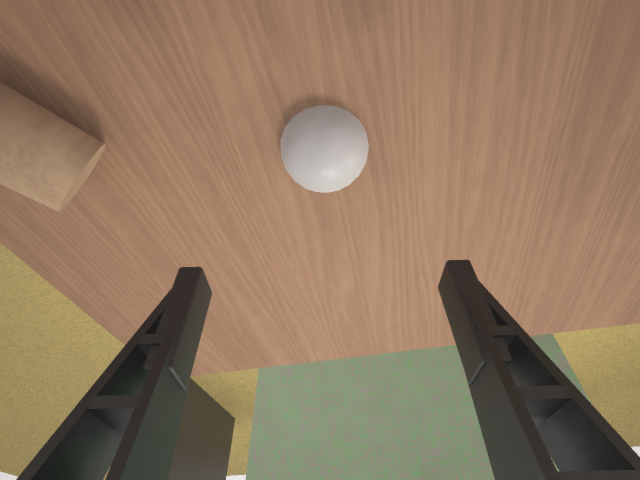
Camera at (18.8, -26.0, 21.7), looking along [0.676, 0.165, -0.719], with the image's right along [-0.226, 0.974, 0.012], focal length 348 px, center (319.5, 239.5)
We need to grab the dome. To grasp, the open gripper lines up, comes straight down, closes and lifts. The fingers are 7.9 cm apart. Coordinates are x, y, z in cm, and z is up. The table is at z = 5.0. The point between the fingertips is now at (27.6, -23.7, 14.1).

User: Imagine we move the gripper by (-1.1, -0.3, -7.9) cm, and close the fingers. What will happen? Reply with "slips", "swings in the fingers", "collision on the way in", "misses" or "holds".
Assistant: slips

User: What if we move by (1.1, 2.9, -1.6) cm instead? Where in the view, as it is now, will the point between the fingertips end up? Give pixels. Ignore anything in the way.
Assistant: (386, 273)

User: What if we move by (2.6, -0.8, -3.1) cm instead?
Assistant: (292, 257)

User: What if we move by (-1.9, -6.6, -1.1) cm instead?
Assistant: (120, 177)

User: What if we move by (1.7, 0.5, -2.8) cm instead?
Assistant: (324, 254)

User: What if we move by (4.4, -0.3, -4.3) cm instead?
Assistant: (296, 265)

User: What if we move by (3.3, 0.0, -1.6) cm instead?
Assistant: (305, 295)

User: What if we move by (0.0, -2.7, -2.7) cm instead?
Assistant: (252, 212)

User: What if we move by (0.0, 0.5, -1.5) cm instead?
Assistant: (337, 248)
